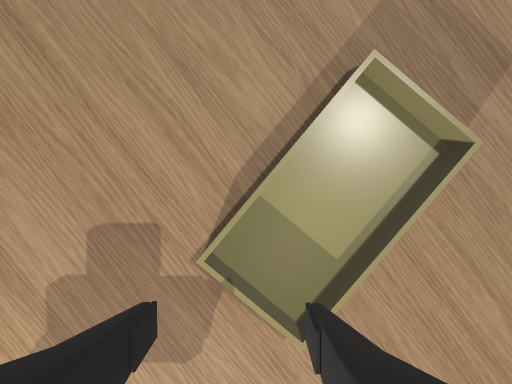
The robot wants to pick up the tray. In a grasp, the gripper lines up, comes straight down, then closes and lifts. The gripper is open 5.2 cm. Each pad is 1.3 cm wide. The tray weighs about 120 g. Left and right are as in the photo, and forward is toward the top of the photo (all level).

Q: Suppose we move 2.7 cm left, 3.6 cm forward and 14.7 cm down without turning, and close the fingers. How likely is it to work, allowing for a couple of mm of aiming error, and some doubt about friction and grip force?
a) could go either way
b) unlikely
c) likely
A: b

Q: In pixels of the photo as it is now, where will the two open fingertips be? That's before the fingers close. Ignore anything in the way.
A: (173, 195) and (244, 196)

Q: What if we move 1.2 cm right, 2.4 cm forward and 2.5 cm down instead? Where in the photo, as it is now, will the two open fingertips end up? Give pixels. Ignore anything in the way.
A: (201, 239) and (326, 240)

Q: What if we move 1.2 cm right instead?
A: (192, 319) and (340, 320)
